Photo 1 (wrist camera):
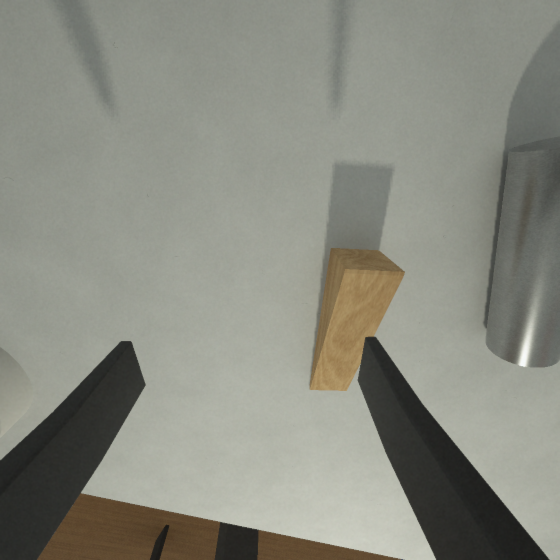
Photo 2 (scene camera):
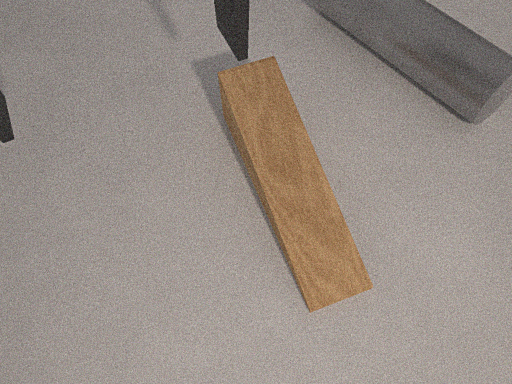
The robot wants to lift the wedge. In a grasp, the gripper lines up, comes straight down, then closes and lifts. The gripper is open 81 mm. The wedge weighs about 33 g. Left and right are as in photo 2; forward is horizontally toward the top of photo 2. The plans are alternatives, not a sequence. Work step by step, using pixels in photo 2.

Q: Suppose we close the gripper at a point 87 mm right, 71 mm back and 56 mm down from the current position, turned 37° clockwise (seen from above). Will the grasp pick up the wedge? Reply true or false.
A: Open fingertips: (258, 293) and (472, 338)
Their height above the table: 11 mm
Way in: clear.
Between the pads: nothing. They close 5 mm short of it.
Answer: false

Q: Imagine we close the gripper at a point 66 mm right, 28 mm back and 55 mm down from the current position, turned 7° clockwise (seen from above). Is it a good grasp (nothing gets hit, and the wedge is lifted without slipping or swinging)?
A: Open fingertips: (211, 243) and (389, 190)
Their height above the table: 11 mm
Way in: clear.
The fingers overlap it by 4 mm from their tips.
Width at the pads: 27 mm
Once gripped, the pads press on it head-on.
Weight: about 33 g
Center of mass: (277, 154), 31 mm horizontally from the middle of where it's gripped
The pads can hold that.
Answer: Yes.

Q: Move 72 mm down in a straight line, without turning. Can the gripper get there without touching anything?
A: Path of the gripper's tip: (123, 78) to (164, 182)
Height above the table: 67 mm to -5 mm
After 37 mm, a finger hits the wedge at (232, 90).
Answer: No

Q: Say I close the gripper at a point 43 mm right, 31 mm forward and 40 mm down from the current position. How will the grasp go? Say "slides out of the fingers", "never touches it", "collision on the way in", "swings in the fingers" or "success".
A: Open fingertips: (166, 117) and (325, 59)
Their height above the table: 27 mm
Way in: clear.
The fingers overlap it by 5 mm from their tips.
Width at the pads: 28 mm
Once gripped, the pads press on it head-on.
Weight: about 33 g
Center of mass: (277, 154), 32 mm horizontally from the middle of where it's gripped
The pads can hold that.
Answer: success

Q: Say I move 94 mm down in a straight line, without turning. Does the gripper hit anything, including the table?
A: Path of the gripper's tip: (123, 78) to (172, 203)
Height above the table: 67 mm to -27 mm
After 39 mm, a finger hits the wedge at (232, 91).
Answer: Yes
